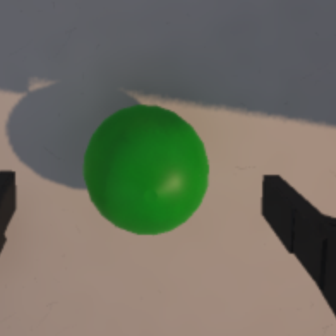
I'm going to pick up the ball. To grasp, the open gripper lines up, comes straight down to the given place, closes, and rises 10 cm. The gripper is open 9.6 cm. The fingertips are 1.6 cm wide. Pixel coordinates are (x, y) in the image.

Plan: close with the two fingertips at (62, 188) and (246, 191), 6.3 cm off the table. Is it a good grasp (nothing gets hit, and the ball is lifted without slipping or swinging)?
No
